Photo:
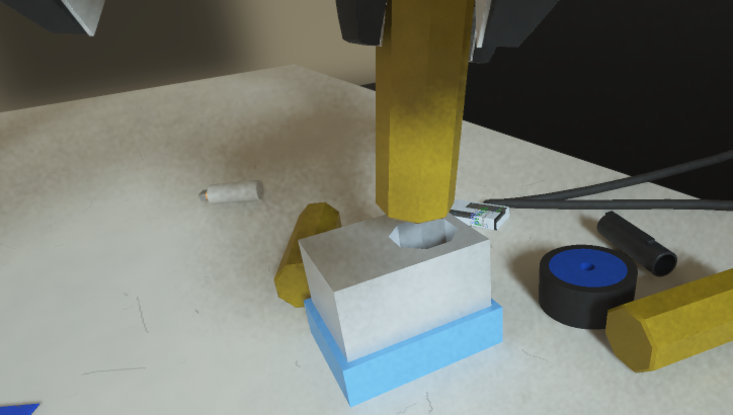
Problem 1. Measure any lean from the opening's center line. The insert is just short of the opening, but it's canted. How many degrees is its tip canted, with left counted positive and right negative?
+8°
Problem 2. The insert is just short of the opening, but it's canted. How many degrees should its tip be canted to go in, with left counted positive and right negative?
-8°
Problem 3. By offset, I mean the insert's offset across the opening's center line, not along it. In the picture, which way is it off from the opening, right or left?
left
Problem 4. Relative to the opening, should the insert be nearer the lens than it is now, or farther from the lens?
Farther
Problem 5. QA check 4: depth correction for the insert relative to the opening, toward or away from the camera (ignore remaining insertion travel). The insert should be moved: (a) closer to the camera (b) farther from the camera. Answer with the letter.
b
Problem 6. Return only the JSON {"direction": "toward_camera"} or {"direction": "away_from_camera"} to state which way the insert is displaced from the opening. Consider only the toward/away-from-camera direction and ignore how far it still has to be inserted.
{"direction": "toward_camera"}
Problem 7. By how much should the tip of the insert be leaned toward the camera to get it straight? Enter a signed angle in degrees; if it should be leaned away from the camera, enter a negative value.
5°
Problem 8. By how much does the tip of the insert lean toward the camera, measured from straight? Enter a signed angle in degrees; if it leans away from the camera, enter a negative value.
-5°
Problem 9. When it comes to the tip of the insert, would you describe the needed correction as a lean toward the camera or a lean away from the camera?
Toward
